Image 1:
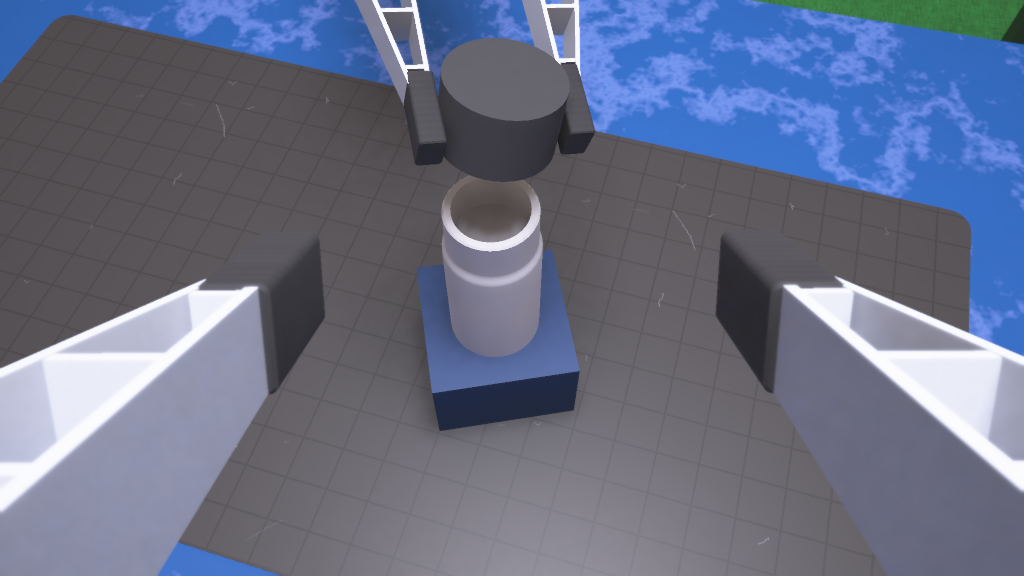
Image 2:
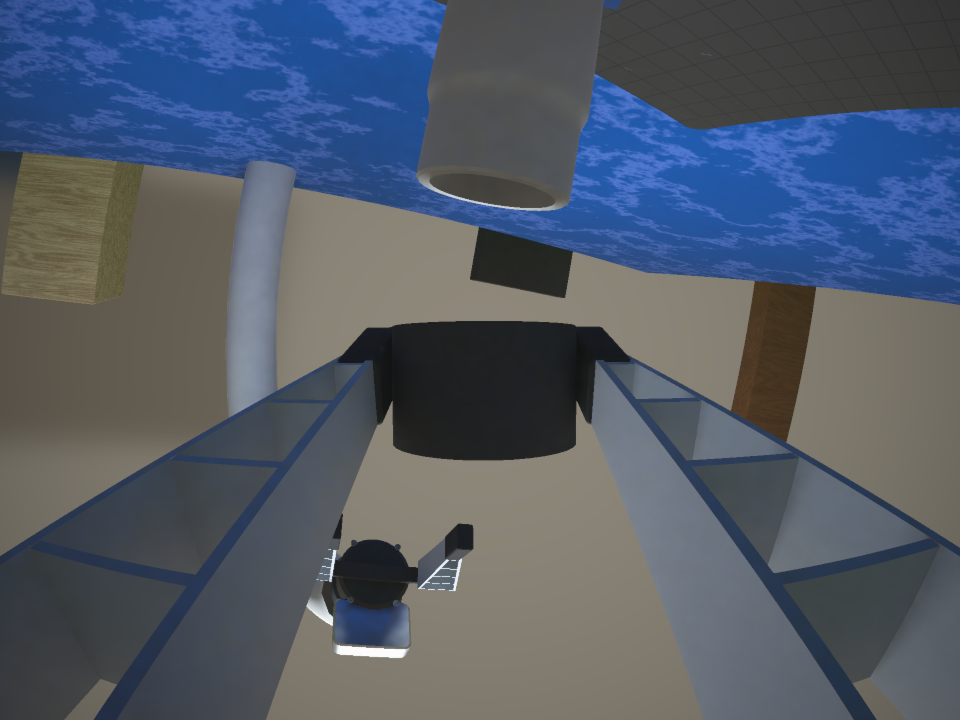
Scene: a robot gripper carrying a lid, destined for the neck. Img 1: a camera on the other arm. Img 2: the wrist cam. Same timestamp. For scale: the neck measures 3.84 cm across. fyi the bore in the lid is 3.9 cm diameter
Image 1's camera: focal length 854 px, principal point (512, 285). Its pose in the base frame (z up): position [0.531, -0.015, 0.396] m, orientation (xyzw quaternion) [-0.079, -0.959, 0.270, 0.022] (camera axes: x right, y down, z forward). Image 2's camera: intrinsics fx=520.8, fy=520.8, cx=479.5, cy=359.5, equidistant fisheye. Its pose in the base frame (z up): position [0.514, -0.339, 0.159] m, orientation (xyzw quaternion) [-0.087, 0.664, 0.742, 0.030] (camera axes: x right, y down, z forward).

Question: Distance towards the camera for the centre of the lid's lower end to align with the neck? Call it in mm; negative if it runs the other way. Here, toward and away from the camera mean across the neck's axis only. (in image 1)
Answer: +6.1

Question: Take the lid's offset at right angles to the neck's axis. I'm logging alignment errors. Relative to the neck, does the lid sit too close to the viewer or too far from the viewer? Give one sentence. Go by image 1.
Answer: It sits too far from the viewer.

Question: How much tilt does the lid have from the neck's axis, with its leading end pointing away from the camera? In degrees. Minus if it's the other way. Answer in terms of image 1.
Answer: -7

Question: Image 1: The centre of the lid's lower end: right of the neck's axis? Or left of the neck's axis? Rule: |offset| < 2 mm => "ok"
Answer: Right

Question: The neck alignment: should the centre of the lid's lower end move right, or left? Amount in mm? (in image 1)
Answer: 2.4 mm left

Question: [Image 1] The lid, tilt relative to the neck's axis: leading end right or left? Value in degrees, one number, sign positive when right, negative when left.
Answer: -9

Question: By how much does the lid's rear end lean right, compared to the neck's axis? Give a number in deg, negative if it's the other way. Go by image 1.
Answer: +9

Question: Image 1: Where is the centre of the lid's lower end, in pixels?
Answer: (495, 139)

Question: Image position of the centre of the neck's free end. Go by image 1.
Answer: (490, 208)

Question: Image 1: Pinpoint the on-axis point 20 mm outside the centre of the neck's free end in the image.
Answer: (489, 176)

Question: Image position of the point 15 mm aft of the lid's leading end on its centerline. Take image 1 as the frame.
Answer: (500, 106)

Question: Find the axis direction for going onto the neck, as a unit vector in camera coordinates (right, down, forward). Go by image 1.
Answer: [0.00, 0.52, 0.85]

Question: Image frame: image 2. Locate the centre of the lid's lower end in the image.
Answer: (484, 326)

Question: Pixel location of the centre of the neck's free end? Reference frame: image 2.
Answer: (492, 192)

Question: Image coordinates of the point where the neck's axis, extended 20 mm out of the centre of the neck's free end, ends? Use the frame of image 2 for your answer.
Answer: (478, 270)

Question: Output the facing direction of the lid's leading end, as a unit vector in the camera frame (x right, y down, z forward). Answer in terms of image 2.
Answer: [0.00, -1.00, -0.02]

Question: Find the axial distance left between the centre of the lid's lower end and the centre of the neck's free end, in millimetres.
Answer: 33.0

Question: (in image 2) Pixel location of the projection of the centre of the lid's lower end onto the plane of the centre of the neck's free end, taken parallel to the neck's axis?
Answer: (507, 189)

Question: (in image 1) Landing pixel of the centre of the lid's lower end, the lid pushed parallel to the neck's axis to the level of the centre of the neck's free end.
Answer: (496, 196)

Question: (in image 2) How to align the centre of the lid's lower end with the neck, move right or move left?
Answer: Left
